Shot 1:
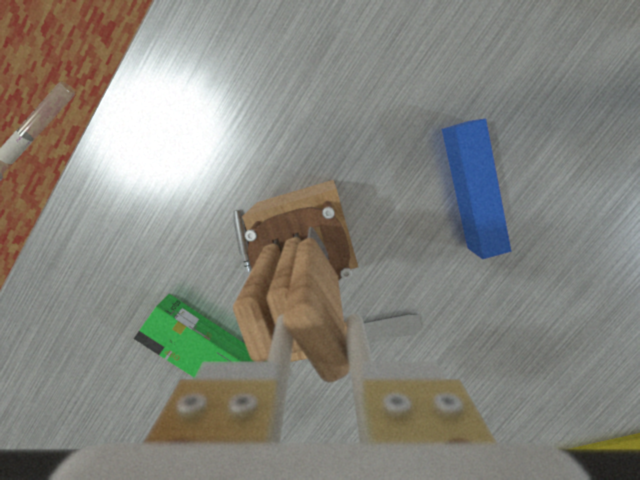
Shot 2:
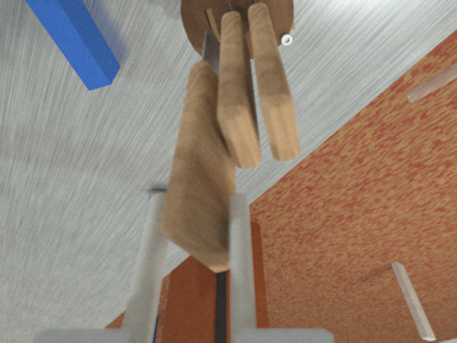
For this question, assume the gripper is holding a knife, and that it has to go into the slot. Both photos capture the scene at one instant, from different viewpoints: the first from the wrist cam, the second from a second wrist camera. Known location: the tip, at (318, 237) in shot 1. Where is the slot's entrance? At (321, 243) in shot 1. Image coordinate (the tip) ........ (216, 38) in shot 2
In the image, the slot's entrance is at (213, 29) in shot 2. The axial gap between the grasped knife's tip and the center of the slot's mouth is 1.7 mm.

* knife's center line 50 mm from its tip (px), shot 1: (318, 265)
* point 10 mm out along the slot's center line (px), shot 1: (321, 248)
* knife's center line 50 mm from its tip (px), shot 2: (212, 91)
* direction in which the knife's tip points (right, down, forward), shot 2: [0.00, -0.72, 0.70]
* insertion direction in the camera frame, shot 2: [0.00, -0.72, 0.70]
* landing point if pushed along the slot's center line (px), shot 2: (216, 37)
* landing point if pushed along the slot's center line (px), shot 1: (318, 236)
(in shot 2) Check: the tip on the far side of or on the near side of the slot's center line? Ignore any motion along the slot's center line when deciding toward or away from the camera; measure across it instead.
far side
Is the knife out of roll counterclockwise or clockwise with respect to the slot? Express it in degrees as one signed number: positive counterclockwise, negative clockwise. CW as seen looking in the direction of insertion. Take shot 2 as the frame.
15
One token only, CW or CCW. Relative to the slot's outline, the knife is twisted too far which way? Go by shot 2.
CCW
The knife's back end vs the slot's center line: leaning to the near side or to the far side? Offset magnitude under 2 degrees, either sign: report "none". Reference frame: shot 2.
none
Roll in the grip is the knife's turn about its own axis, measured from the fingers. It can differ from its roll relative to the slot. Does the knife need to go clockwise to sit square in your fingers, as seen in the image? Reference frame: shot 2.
Yes
